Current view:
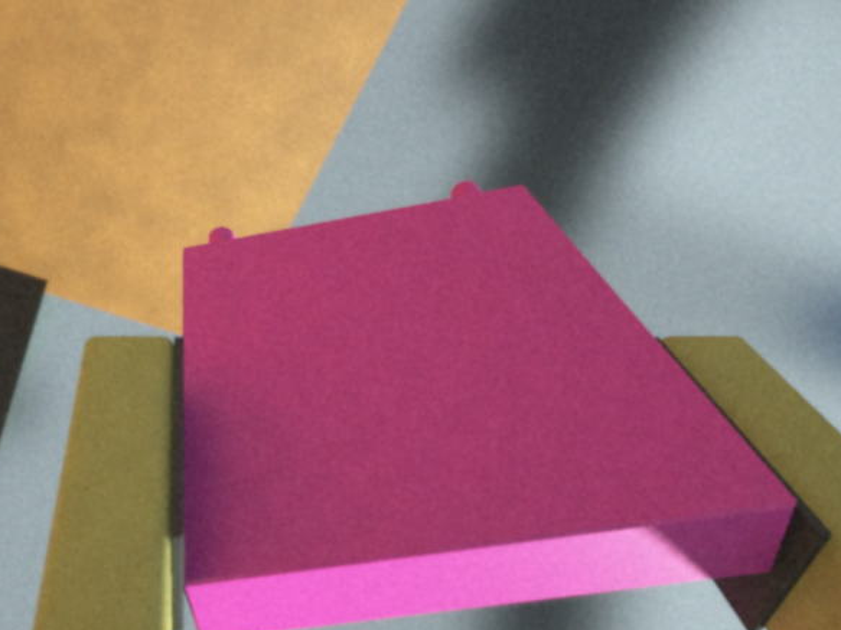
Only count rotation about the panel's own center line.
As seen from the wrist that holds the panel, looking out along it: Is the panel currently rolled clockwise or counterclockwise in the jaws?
counterclockwise

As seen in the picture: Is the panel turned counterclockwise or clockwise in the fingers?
counterclockwise
